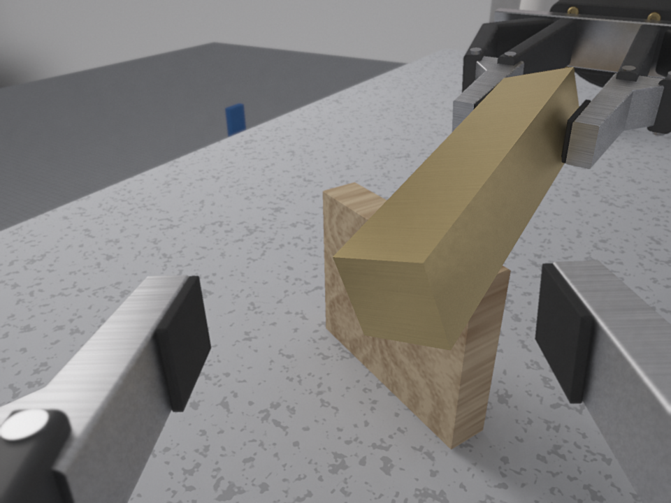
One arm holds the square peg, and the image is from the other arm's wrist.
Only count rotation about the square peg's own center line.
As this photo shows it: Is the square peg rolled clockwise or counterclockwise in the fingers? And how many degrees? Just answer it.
16 degrees counterclockwise
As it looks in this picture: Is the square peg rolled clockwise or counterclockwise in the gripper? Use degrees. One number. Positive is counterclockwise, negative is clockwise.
16
